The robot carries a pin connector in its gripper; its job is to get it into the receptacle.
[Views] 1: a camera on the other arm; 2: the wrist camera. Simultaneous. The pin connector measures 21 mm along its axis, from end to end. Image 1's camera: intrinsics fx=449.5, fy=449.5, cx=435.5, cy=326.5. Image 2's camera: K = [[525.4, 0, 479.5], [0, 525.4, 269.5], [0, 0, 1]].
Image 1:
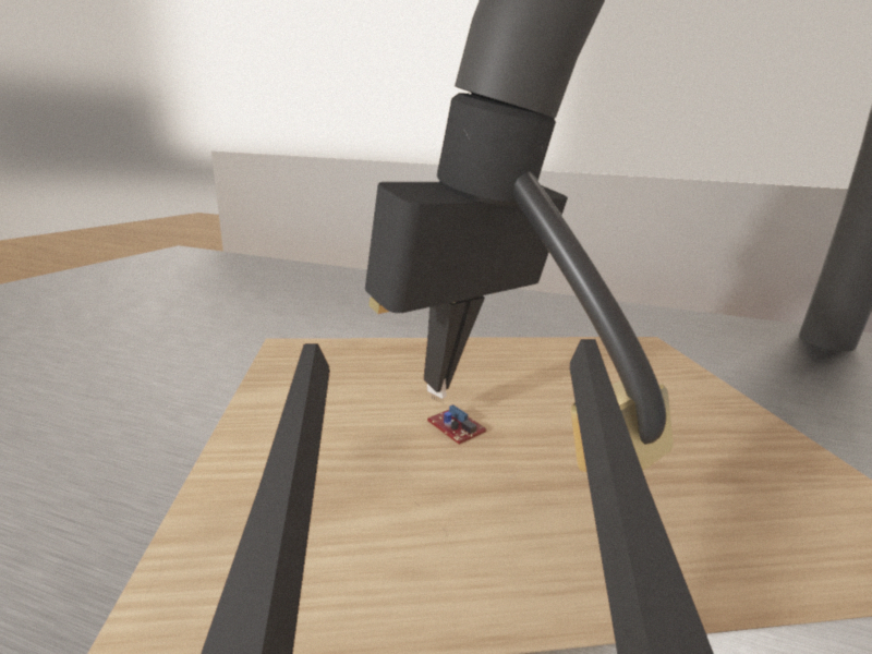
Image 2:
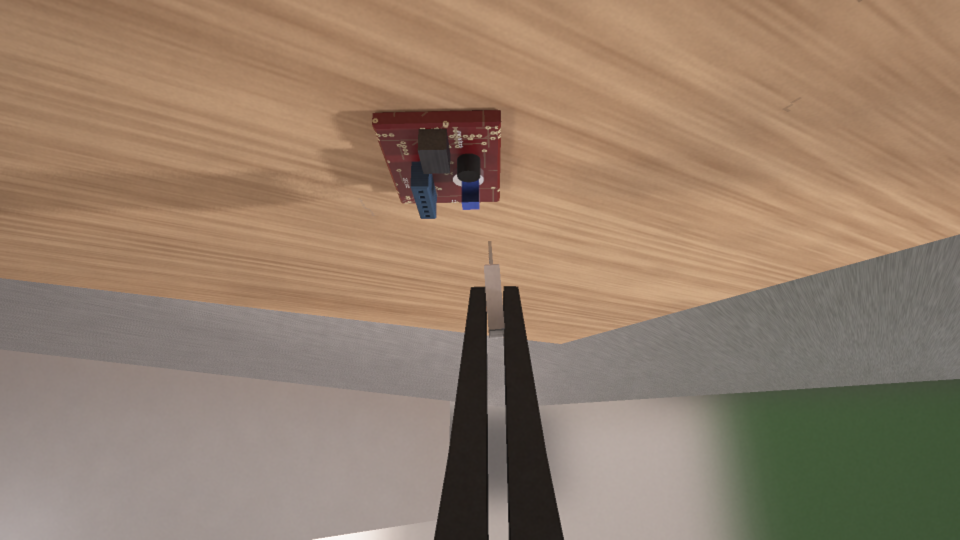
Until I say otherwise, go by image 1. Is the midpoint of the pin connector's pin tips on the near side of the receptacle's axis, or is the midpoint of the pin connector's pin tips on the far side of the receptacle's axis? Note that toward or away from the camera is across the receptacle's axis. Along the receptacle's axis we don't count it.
near side
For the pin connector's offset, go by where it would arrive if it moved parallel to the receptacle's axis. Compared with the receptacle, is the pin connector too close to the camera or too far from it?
Too close
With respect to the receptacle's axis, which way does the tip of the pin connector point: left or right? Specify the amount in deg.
6° right
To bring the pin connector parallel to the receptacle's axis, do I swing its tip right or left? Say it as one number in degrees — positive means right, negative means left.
-6
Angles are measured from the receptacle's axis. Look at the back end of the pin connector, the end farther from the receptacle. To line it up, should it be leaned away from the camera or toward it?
Toward it
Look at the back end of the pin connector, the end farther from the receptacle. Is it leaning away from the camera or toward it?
Away
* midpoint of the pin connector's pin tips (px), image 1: [437, 401]
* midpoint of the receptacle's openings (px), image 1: [458, 409]
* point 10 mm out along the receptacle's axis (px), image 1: [459, 397]
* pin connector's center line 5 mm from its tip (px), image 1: [437, 395]
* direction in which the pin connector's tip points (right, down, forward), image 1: [0.06, 0.94, 0.33]
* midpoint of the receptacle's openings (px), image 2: [424, 204]
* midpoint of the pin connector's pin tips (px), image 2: [489, 248]
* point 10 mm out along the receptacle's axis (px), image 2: [422, 244]
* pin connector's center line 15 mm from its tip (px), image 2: [494, 310]
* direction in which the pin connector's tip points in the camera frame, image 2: [-0.07, -0.97, 0.23]
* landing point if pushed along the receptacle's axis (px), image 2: [489, 215]
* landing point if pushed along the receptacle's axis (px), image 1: [436, 412]
